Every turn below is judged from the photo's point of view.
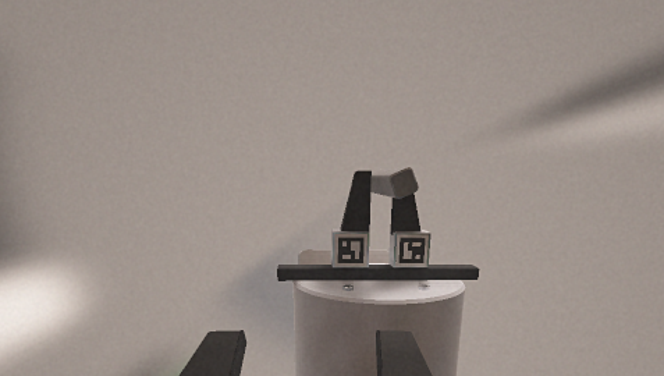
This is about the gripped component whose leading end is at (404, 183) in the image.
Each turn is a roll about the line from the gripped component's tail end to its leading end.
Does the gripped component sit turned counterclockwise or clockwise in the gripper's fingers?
Counterclockwise
